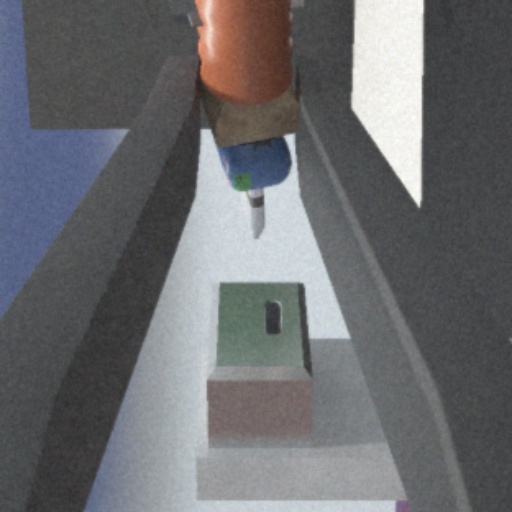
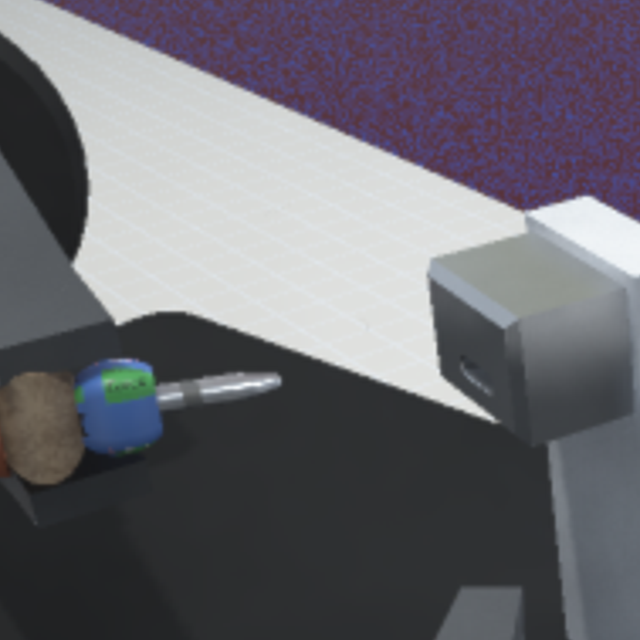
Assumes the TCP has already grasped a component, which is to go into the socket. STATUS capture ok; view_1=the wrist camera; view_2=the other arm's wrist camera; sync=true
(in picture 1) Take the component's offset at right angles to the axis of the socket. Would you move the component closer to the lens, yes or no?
No
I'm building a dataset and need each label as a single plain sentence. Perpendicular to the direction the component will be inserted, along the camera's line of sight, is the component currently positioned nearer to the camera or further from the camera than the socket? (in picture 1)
It is positioned nearer to the camera.
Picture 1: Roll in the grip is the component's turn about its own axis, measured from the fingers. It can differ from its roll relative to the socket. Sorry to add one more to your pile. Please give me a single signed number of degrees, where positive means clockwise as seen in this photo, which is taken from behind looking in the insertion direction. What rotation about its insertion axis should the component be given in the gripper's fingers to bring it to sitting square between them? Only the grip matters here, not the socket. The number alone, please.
14
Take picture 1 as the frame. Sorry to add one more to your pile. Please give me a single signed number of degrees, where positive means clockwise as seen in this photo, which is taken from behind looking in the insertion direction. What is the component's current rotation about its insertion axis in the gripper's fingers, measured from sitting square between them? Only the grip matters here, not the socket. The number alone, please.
-14
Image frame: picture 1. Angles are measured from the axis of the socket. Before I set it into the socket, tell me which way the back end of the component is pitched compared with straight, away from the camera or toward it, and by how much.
Toward the camera by 13°
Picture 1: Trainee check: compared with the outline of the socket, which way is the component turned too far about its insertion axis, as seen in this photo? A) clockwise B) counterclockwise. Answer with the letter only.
B
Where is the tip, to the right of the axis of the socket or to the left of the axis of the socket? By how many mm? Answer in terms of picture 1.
Left, 4.4 mm
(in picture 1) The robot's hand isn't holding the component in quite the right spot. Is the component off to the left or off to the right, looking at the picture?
It's off to the left.
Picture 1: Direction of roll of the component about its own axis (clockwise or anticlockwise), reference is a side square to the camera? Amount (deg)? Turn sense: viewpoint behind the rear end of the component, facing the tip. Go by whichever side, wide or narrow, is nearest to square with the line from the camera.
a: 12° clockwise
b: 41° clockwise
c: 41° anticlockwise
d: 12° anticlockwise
d
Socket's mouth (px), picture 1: (273, 317)
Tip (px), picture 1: (253, 230)
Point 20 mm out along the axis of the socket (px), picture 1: (274, 245)
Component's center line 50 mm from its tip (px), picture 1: (245, 39)
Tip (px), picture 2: (279, 380)
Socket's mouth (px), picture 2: (476, 374)
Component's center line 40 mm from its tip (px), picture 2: (20, 421)
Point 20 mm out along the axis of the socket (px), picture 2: (365, 408)
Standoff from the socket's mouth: 30.3 mm
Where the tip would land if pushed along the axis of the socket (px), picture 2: (449, 331)
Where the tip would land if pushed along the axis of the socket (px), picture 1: (253, 345)
